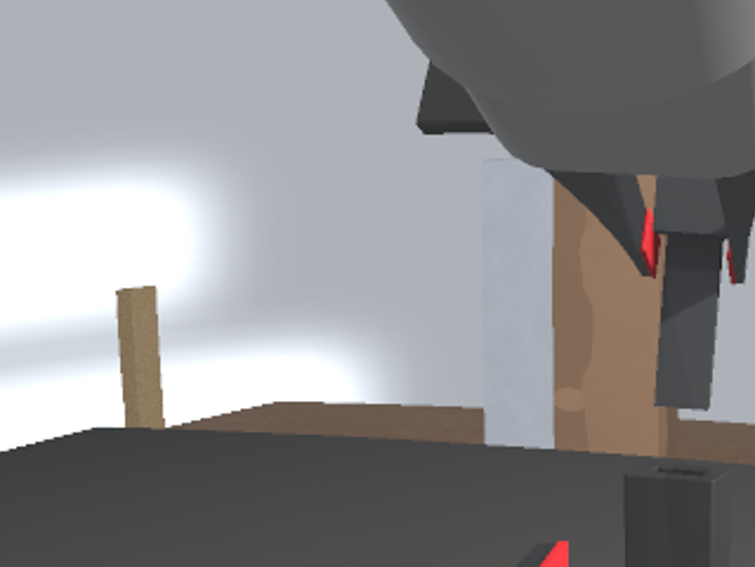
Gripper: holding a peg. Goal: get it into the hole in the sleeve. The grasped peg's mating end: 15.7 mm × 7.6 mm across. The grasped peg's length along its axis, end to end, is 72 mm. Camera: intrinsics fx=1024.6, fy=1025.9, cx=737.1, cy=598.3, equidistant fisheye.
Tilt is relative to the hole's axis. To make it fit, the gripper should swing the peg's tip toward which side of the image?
Right

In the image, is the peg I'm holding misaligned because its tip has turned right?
No

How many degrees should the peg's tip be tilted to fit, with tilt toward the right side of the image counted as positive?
3.6°
